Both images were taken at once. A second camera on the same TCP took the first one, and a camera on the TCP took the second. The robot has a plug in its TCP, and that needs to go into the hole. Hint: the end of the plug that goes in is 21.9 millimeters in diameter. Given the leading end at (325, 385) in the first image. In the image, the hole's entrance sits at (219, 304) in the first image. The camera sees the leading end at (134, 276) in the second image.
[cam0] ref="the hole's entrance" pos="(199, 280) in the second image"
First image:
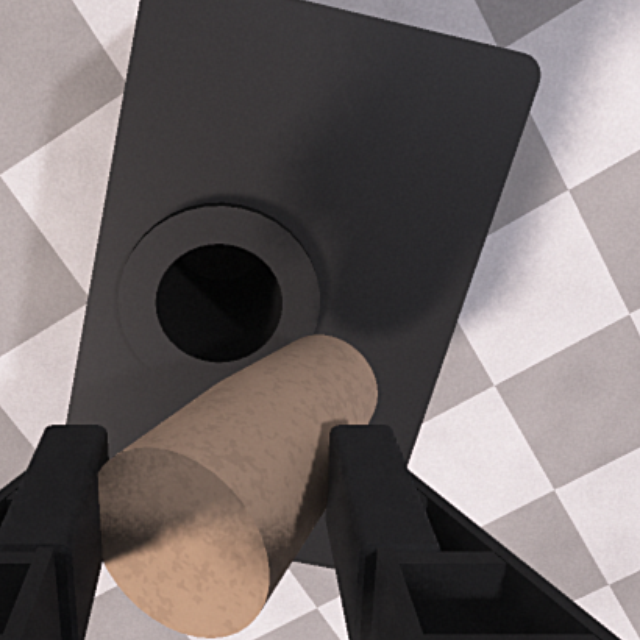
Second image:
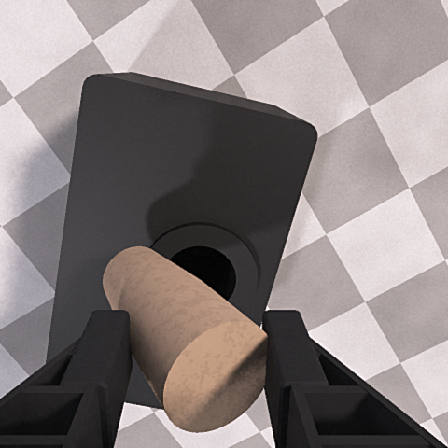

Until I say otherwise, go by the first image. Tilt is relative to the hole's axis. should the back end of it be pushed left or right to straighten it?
right
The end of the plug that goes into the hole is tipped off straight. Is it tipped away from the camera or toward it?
away
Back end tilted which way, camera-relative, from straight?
Toward the camera.
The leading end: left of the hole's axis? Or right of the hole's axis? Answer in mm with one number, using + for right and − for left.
16.0
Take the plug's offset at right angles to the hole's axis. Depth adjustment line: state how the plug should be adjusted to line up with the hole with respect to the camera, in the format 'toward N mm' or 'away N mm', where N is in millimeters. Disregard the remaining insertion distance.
toward 10.5 mm
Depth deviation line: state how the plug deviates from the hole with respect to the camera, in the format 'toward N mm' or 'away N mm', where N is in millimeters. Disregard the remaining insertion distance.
away 10.5 mm
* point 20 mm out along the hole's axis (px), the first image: (217, 351)
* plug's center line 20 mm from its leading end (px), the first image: (273, 440)
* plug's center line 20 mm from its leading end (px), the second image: (164, 311)
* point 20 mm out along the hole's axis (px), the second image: (199, 314)
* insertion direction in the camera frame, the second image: [0.00, -0.32, 0.95]
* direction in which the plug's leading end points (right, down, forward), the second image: [-0.47, -0.31, 0.83]
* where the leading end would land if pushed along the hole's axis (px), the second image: (141, 255)
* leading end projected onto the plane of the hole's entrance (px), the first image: (315, 347)
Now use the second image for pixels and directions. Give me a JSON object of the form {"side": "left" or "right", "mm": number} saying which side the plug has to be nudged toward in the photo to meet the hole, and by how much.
{"side": "right", "mm": 18.4}
